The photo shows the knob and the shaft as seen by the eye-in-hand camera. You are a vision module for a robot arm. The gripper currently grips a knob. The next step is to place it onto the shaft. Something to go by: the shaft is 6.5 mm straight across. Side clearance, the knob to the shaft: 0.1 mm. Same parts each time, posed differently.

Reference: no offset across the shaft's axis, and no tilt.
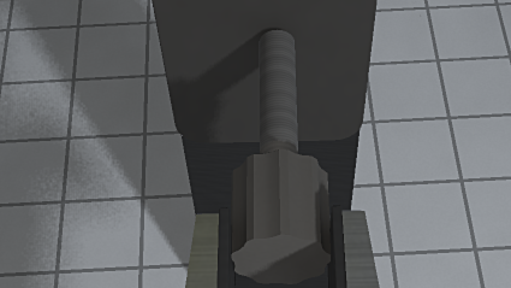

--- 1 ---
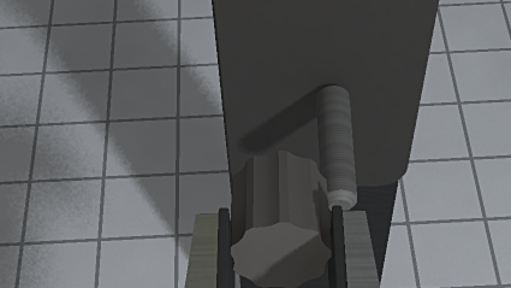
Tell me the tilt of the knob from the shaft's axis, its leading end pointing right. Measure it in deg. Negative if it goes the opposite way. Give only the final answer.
0
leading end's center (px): [279, 185]
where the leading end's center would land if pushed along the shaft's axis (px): [278, 171]
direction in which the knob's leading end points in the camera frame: [0.00, -0.75, 0.66]
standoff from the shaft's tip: 3 mm

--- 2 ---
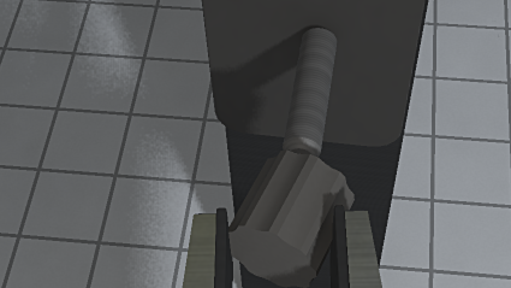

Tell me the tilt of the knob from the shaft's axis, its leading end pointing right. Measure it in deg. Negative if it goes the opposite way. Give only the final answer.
16
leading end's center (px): [310, 182]
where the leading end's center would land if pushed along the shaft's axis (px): [313, 158]
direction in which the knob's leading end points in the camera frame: [0.42, -0.79, 0.45]
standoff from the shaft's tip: 5 mm

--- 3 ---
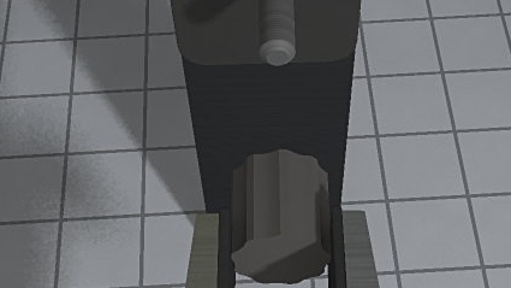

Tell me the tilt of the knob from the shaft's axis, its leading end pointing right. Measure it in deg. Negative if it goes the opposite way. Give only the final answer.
0
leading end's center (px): [279, 177]
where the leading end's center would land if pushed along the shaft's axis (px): [276, 67]
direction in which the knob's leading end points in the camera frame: [-0.01, -0.87, 0.50]
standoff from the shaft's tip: 24 mm

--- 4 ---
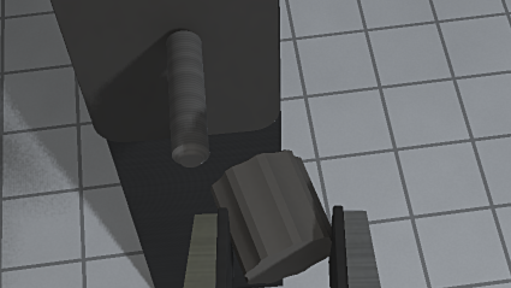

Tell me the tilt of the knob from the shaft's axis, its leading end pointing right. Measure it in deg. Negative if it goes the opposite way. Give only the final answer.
-16
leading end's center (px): [255, 175]
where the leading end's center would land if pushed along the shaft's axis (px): [251, 141]
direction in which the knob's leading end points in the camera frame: [-0.36, -0.88, 0.31]
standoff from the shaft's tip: 7 mm
